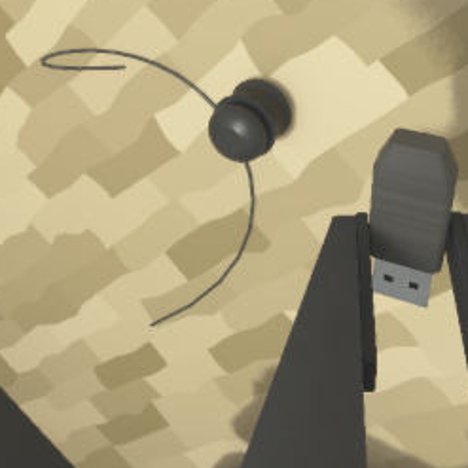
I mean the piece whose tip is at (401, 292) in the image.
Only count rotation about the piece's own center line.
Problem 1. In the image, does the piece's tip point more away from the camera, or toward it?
Away
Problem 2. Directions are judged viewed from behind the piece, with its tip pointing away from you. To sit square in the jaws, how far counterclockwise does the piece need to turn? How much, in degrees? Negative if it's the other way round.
+19
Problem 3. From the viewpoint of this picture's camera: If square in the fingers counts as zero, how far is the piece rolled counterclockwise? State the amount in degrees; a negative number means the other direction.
-19
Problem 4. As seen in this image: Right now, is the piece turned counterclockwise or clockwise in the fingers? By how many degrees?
Clockwise, 19 deg
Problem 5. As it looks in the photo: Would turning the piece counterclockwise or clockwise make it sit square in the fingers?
Counterclockwise
